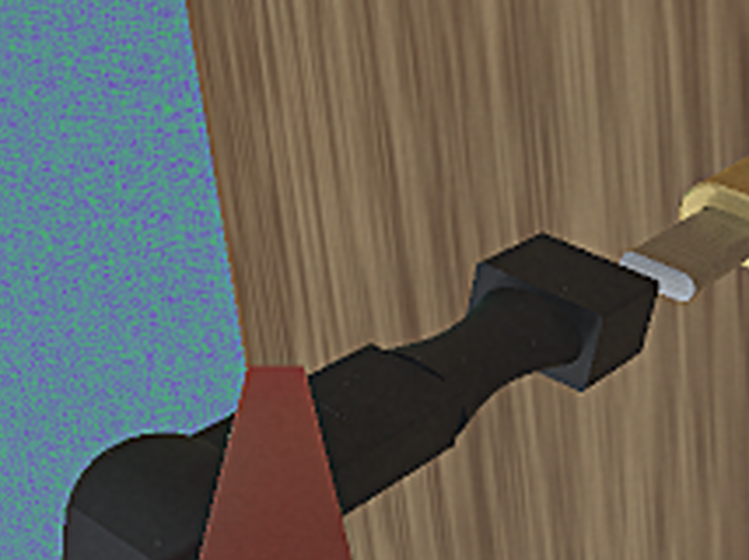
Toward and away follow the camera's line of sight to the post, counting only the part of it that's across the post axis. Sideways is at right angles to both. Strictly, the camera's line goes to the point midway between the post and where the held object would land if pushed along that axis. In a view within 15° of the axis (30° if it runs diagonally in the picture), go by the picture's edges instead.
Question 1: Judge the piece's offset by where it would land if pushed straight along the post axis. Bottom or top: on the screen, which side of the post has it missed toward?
top
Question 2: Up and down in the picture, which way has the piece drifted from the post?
Up
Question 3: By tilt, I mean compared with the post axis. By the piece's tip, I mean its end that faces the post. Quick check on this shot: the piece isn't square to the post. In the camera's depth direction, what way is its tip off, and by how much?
Away from the camera, 4°
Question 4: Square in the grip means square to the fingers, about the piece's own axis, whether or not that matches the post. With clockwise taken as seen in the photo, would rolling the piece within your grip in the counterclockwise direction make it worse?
No
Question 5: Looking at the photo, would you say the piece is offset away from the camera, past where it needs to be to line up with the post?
Yes
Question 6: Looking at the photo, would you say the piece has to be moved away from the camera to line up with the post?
No
